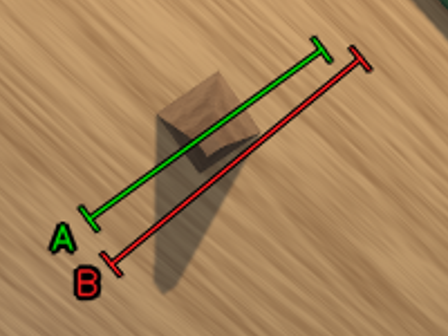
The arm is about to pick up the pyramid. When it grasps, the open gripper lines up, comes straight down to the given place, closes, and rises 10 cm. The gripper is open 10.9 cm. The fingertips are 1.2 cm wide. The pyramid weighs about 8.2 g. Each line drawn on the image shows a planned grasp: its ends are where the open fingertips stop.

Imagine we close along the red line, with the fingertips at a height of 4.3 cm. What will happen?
The fingers miss it, and close on air.
